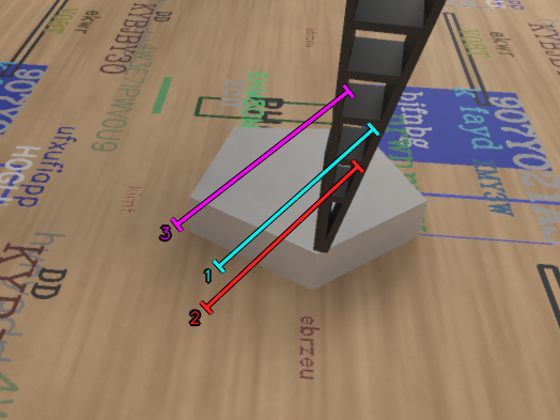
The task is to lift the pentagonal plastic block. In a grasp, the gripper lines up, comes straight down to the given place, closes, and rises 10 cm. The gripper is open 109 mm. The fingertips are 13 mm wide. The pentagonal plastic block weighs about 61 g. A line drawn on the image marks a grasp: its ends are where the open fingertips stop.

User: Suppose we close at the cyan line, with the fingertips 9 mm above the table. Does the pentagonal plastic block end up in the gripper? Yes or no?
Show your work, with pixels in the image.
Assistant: Open fingertips: (218, 266) and (373, 129)
Way in: clear.
The fingers overlap it by 6 mm from their tips.
Width at the pads: 77 mm
Once gripped, the pads press on it head-on.
Weight: about 61 g
Center of mass: (303, 194), 2 mm horizontally from the middle of where it's gripped
The pads can hold that.
Answer: Yes
